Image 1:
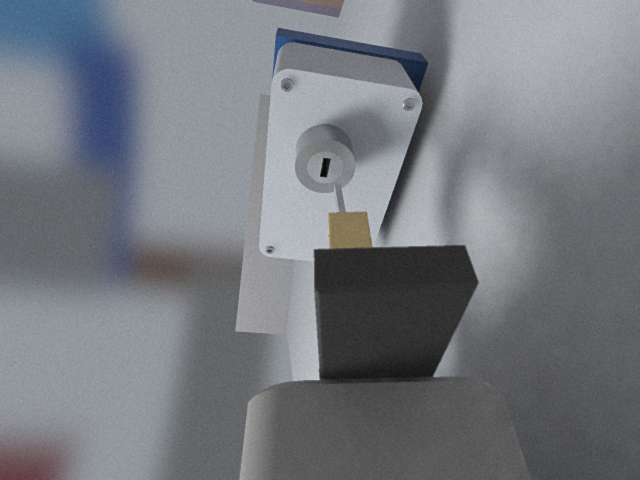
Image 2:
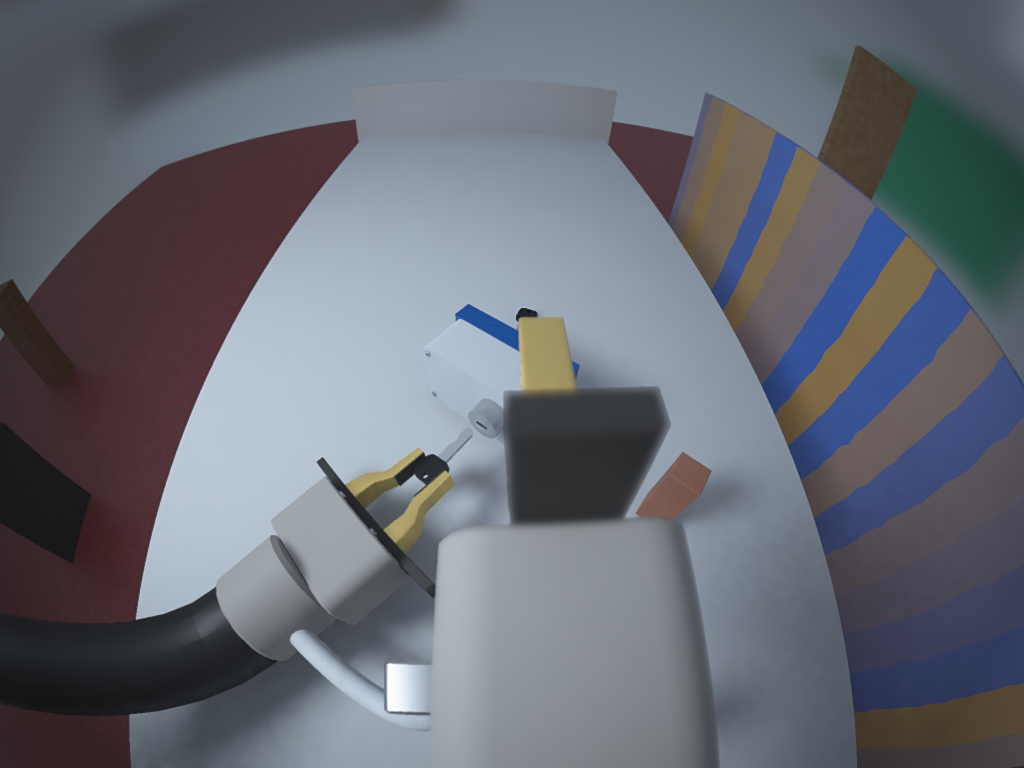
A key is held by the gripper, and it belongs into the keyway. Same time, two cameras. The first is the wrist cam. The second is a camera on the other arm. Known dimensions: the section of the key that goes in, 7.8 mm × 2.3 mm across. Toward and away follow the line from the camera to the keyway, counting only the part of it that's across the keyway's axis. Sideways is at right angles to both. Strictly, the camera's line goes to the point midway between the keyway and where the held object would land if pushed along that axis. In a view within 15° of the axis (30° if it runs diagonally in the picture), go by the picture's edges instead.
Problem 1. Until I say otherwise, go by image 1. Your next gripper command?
Swing the key's back end 2° to the left, pivoting on its tip. Turn it 11° clockwise, as seen from its back end. Shift the key 3.7 mm to the left and 6.9 mm nearer to the camera. Then slide it straight in.
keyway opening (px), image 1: (325, 167)
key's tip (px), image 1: (336, 188)
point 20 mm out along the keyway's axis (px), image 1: (327, 197)
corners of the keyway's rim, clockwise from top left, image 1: (323, 157), (331, 158), (327, 177), (319, 176)
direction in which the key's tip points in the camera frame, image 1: [-0.07, -0.68, 0.73]
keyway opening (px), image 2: (481, 425)
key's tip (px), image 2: (470, 429)
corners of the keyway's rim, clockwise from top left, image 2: (476, 420), (486, 427), (486, 430), (476, 423)
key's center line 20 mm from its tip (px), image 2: (450, 450)
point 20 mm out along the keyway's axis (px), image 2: (461, 446)
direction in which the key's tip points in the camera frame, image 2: [0.61, -0.63, 0.48]
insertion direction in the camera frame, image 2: [0.59, -0.62, 0.52]
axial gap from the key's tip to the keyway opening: 4.4 mm
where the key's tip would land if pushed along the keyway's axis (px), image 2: (475, 425)
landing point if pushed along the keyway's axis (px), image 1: (336, 182)
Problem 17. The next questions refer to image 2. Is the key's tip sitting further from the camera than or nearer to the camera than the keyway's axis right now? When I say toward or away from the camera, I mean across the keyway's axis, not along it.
further
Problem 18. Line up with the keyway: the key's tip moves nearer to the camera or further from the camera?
nearer
